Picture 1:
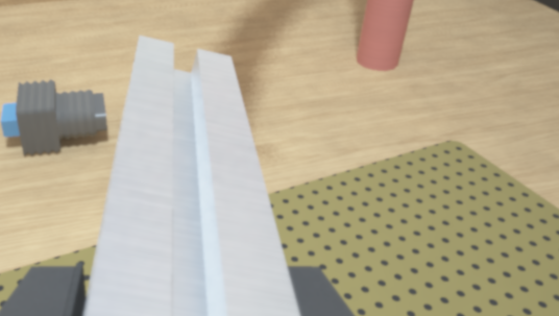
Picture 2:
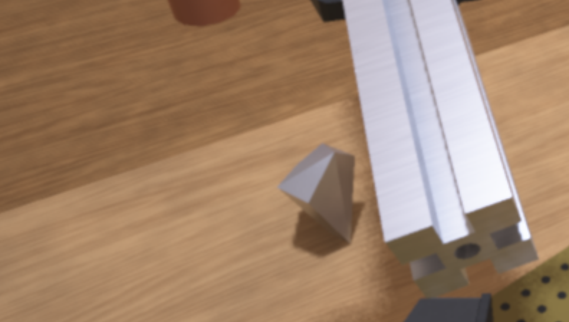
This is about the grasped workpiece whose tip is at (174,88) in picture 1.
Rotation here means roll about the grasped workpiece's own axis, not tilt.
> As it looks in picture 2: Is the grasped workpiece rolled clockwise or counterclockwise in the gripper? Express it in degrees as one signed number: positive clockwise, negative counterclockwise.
-13
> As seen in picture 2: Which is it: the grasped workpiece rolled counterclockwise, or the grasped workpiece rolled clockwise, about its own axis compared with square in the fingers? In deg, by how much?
Counterclockwise, 13°
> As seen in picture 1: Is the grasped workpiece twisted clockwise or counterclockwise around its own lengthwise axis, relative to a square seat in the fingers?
Clockwise
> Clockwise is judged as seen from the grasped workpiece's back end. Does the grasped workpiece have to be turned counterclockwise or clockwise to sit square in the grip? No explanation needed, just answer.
Counterclockwise
